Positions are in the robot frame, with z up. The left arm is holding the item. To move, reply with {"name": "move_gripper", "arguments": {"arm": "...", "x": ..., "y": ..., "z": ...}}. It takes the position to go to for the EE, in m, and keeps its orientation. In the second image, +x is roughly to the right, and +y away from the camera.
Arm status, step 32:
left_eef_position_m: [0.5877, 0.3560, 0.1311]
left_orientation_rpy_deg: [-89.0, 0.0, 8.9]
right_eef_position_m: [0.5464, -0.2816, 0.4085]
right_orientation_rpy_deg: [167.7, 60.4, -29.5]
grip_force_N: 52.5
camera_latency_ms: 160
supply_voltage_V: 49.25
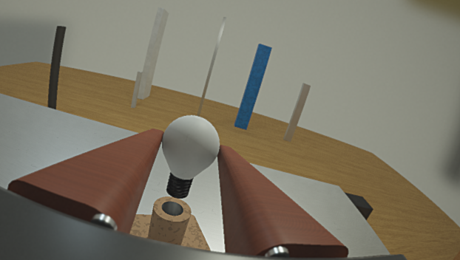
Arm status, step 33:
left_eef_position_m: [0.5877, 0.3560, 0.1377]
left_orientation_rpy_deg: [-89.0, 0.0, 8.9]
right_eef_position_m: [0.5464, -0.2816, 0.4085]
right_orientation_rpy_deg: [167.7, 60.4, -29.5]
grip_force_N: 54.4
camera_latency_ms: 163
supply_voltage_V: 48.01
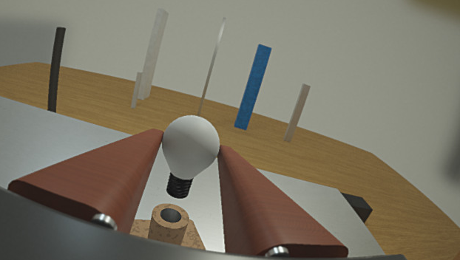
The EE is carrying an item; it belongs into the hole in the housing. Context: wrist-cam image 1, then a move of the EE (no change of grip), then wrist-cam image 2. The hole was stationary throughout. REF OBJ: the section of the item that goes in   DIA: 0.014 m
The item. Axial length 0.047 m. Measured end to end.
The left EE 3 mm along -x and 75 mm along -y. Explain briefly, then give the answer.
Now at [0.5877, 0.3560, 0.1377]
Move by [-0.0030, -0.0750, 0.0000]
x: 0.5877 - 0.0030 = 0.5847
y: 0.3560 - 0.0750 = 0.2810
z: 0.1377 + 0.0000 = 0.1377
Answer: {"name": "move_gripper", "arguments": {"arm": "left", "x": 0.5847, "y": 0.2810, "z": 0.1377}}
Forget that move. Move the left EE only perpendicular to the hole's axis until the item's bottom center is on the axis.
{"name": "move_gripper", "arguments": {"arm": "left", "x": 0.5863, "y": 0.3672, "z": 0.1377}}
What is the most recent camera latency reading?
163 ms
